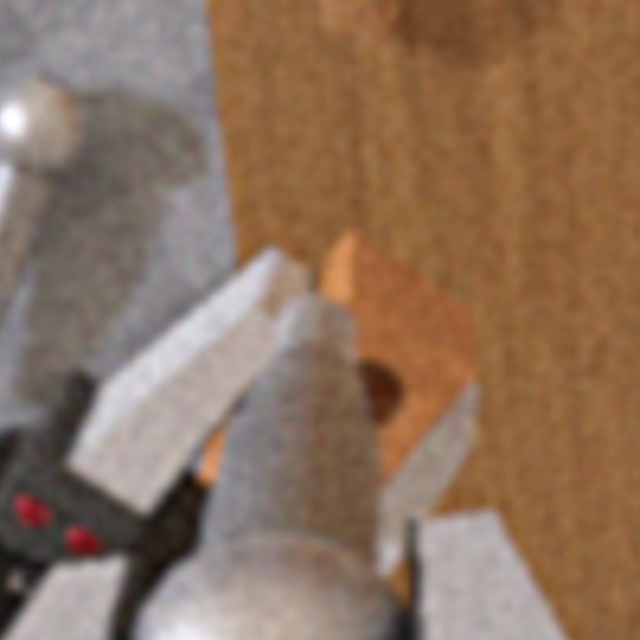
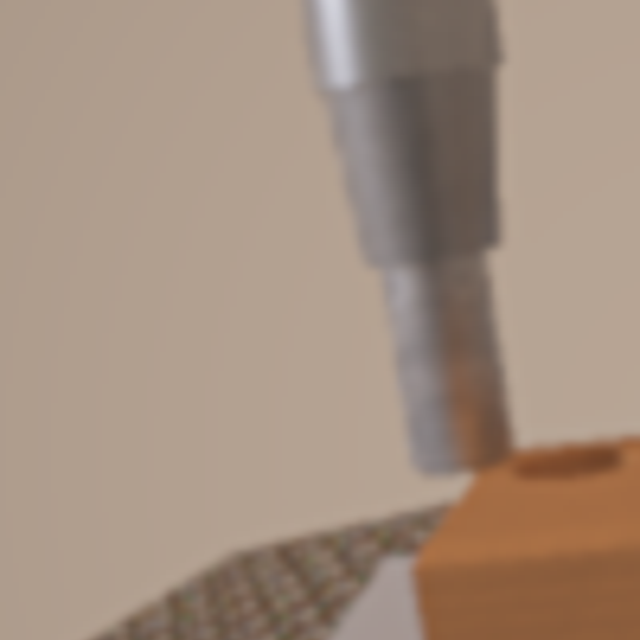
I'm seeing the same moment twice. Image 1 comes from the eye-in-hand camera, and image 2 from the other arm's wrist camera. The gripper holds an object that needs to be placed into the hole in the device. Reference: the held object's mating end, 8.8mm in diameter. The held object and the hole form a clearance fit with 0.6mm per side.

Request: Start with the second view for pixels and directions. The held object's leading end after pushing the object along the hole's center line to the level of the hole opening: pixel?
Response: [465, 465]

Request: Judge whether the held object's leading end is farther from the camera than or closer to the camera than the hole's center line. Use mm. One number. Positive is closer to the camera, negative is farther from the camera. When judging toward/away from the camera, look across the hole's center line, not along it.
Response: -5.5

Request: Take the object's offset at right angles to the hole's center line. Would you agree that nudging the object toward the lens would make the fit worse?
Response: No

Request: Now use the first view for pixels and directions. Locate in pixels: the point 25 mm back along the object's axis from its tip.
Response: [305, 426]

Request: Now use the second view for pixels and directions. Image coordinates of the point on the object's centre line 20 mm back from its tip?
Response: [427, 218]

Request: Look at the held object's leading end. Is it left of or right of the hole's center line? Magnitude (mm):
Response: 8.8 mm left

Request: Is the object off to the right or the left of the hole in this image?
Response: The left

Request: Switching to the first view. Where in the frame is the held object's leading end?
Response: [317, 329]

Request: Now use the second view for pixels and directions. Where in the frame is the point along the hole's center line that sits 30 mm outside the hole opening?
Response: [528, 80]

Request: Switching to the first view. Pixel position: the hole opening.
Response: [365, 399]

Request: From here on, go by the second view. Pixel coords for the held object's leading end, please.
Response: [464, 462]

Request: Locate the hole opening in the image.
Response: [576, 463]

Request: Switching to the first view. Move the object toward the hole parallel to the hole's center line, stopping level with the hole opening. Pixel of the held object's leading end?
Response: [317, 328]

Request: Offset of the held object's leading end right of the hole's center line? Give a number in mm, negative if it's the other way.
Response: -5.8
